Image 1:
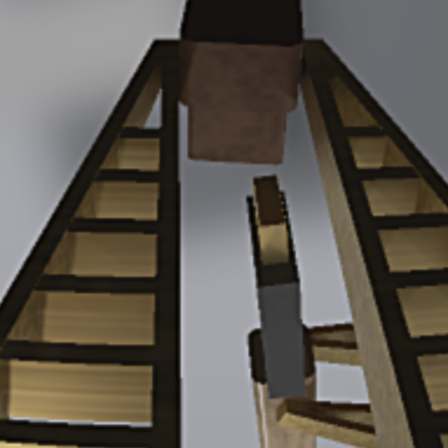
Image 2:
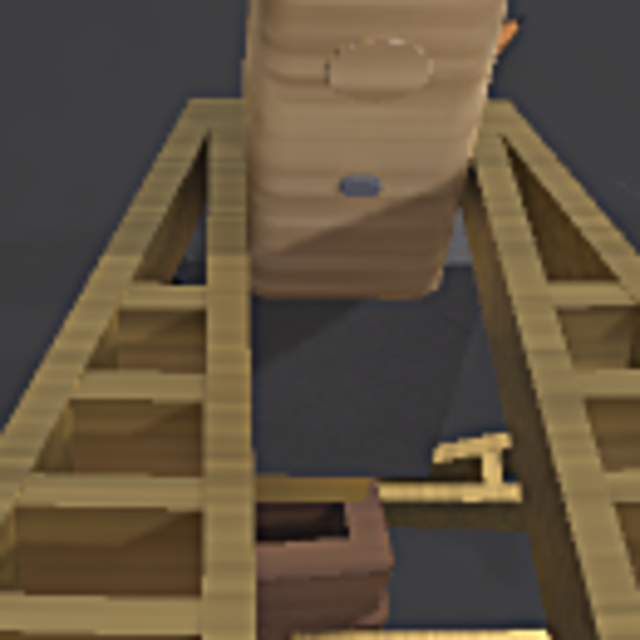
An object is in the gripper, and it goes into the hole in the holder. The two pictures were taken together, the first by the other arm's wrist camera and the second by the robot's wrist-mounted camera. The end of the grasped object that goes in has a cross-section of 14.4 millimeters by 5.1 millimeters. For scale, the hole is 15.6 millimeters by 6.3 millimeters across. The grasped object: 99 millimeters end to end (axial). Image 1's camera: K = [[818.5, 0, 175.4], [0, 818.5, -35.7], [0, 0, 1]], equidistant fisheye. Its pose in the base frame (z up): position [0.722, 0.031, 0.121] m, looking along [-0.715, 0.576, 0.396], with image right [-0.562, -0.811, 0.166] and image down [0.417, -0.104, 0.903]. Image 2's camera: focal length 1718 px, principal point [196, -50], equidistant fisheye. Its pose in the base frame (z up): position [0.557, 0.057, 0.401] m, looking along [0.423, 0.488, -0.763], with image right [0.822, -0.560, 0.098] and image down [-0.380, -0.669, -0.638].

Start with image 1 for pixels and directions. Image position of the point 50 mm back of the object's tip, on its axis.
[280, 344]

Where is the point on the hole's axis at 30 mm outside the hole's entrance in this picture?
[230, 241]

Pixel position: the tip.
[268, 200]

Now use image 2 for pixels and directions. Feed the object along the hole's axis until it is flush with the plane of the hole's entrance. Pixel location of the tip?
[277, 569]

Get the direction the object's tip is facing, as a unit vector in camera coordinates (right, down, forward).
[-0.01, 0.67, 0.74]

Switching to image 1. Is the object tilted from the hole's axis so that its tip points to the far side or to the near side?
Near side

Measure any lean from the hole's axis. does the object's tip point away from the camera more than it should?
no

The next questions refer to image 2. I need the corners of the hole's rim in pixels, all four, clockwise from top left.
[216, 502], [341, 494], [350, 537], [222, 547]

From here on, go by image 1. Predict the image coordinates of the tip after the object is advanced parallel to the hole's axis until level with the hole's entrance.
[276, 117]

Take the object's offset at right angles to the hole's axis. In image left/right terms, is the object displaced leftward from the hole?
No

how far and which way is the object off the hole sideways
7 mm right

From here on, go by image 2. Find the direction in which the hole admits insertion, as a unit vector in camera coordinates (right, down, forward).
[-0.08, 0.76, 0.64]

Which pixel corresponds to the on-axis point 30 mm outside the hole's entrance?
[316, 379]

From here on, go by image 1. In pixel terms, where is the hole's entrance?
[237, 120]

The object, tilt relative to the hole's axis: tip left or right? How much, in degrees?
Left, 7°

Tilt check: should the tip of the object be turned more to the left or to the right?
right

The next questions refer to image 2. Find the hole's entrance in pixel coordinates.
[283, 520]

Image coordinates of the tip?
[298, 482]

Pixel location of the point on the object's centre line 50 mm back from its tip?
[335, 243]
